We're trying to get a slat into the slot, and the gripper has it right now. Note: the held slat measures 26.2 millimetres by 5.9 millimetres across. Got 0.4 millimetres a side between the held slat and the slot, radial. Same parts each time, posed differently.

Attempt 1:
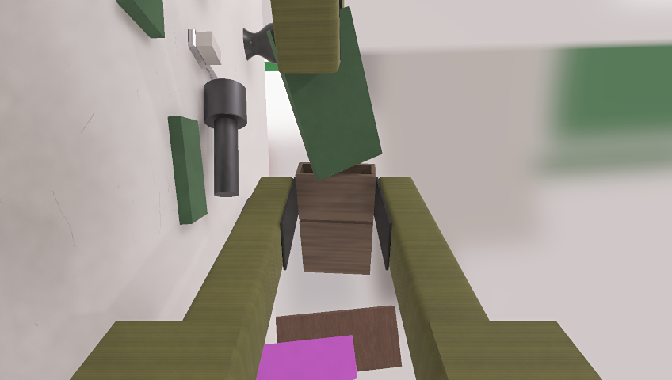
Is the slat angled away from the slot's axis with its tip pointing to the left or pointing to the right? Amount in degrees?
15 deg right
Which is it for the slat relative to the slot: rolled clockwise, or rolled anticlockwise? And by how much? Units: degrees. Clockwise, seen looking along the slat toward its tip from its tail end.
27 deg anticlockwise
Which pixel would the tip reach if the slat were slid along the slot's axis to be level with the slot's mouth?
[348, 172]
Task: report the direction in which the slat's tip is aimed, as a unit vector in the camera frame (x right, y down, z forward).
[0.26, 0.85, 0.45]
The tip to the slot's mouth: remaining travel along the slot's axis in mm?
3 mm

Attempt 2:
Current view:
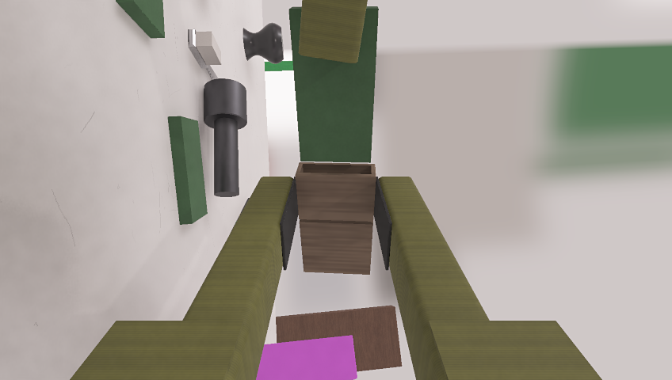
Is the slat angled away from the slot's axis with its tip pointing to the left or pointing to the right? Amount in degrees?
0 deg
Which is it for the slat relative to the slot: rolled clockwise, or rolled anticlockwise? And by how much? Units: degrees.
0 deg
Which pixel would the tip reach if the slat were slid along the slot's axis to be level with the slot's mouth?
[336, 168]
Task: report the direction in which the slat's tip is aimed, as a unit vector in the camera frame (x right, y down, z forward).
[0.01, 0.83, 0.55]
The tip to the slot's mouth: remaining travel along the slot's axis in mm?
4 mm

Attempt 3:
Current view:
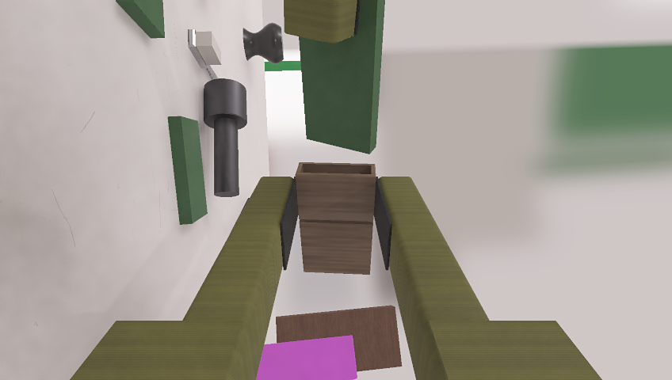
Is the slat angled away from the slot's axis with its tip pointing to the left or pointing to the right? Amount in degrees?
0 deg
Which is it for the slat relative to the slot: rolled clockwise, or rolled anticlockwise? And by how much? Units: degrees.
24 deg clockwise
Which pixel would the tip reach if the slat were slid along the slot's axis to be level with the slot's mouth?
[340, 166]
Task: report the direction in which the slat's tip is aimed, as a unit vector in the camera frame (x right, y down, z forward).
[0.02, 0.80, 0.60]
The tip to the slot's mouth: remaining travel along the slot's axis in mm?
10 mm

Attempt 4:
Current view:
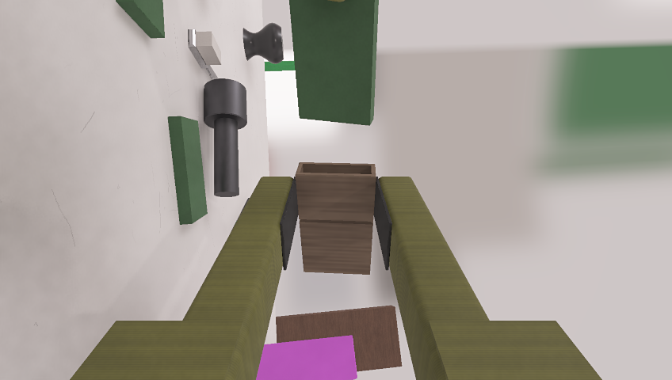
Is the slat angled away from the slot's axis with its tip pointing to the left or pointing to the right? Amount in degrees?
1 deg right
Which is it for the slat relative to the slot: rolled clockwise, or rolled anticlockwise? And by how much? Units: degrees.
14 deg clockwise
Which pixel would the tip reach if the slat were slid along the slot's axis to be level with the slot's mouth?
[336, 166]
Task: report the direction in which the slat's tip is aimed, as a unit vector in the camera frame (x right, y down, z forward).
[0.02, 0.83, 0.56]
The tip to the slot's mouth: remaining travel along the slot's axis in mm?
19 mm

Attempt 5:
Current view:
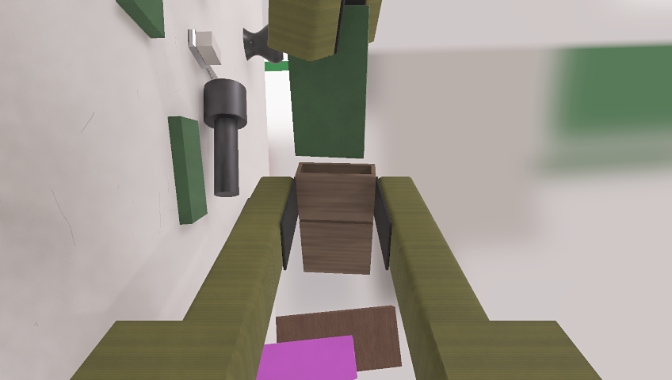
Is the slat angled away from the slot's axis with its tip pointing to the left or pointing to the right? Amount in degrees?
0 deg
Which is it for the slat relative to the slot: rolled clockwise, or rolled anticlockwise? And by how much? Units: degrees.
3 deg clockwise
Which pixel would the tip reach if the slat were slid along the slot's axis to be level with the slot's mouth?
[330, 164]
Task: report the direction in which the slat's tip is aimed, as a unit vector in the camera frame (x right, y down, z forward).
[0.01, 0.86, 0.52]
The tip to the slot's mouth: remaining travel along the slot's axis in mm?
5 mm

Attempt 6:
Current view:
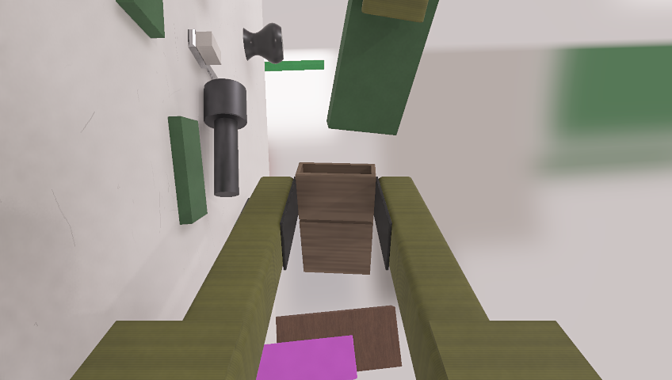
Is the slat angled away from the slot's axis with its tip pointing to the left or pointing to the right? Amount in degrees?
11 deg left
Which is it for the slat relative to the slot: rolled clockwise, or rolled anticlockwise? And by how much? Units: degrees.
13 deg anticlockwise
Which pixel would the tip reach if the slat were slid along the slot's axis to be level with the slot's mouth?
[360, 162]
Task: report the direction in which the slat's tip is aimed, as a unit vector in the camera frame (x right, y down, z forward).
[-0.18, 0.80, 0.57]
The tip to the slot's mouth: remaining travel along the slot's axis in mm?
14 mm

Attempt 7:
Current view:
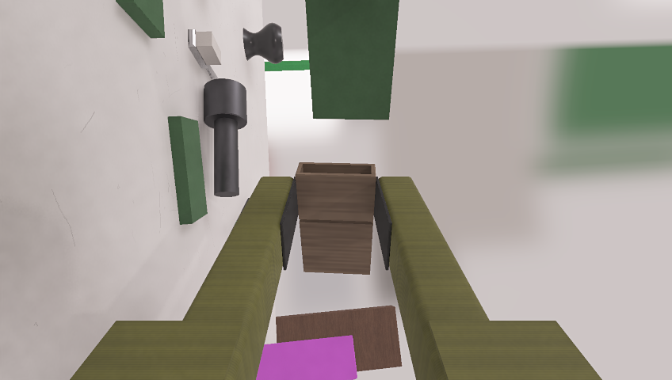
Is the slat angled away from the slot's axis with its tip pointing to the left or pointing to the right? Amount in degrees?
0 deg
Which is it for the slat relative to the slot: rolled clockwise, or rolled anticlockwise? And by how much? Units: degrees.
0 deg
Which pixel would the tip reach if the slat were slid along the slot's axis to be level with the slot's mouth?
[350, 168]
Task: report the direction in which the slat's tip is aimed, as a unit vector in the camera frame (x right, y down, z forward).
[0.02, 0.79, 0.62]
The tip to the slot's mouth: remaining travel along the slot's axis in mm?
21 mm

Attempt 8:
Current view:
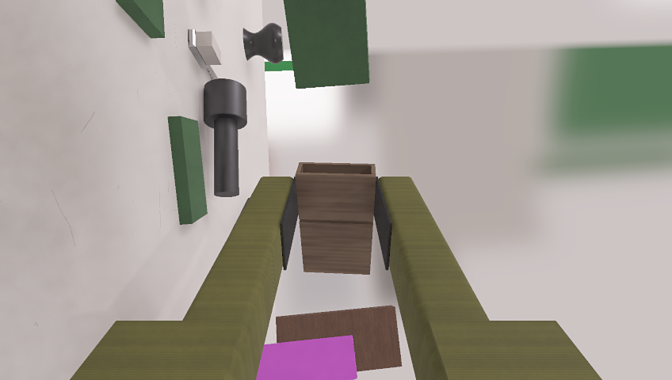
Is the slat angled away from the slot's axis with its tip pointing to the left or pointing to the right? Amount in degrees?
5 deg right
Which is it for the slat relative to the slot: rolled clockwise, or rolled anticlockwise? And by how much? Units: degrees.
3 deg clockwise
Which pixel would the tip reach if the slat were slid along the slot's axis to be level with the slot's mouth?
[334, 158]
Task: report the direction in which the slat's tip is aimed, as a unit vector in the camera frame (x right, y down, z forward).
[0.10, 0.90, 0.42]
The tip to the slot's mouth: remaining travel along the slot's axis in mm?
30 mm
